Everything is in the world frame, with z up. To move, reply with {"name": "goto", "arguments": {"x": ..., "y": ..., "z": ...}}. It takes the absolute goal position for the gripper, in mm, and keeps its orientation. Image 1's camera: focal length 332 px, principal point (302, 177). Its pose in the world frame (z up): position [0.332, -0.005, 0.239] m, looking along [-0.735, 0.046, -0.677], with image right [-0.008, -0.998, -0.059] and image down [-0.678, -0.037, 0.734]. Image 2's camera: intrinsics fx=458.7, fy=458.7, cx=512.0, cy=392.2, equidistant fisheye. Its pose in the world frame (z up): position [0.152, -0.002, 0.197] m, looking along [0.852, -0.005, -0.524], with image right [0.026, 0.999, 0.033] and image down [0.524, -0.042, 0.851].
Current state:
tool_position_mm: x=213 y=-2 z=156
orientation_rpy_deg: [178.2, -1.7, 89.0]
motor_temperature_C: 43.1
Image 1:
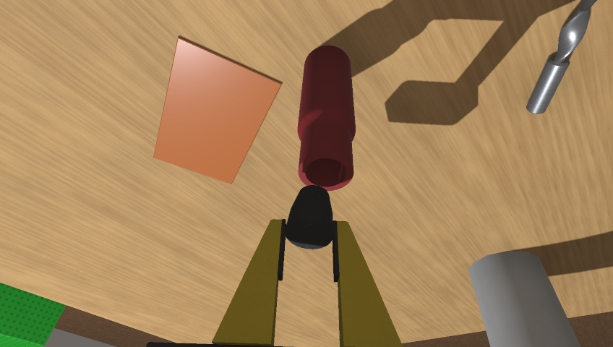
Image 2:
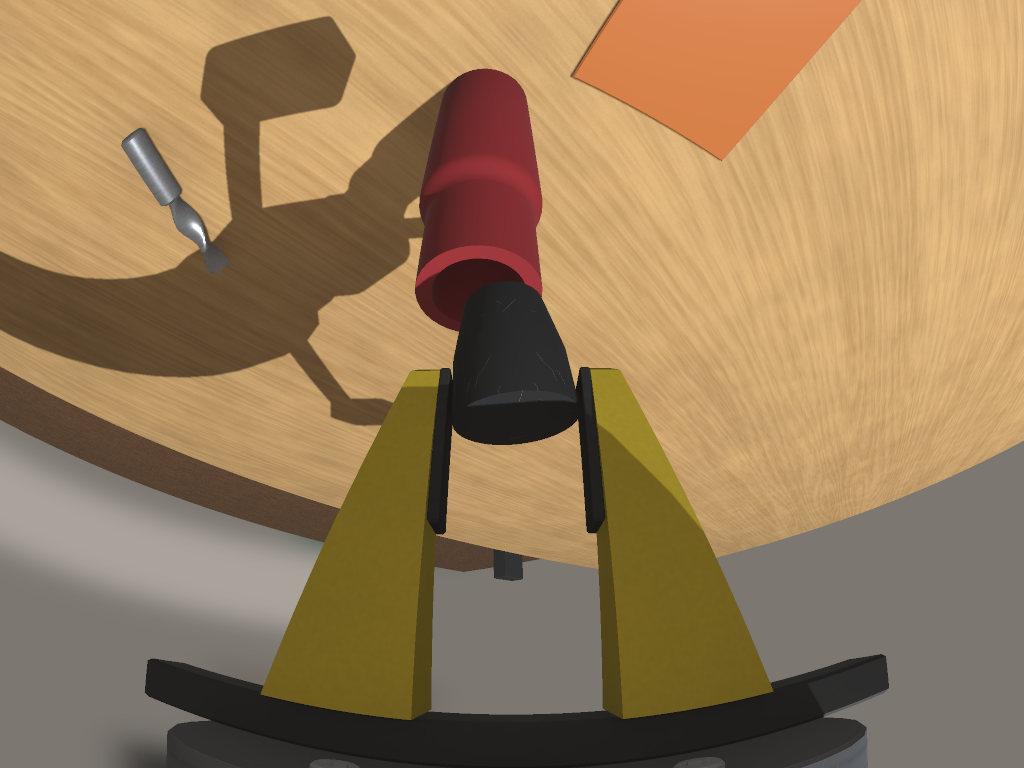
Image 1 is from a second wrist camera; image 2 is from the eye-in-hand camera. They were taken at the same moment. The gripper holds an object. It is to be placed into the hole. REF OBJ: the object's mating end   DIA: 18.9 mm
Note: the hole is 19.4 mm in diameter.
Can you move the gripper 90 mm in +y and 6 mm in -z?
{"name": "goto", "arguments": {"x": 213, "y": 88, "z": 150}}

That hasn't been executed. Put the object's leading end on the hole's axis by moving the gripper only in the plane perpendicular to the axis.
{"name": "goto", "arguments": {"x": 219, "y": -7, "z": 156}}
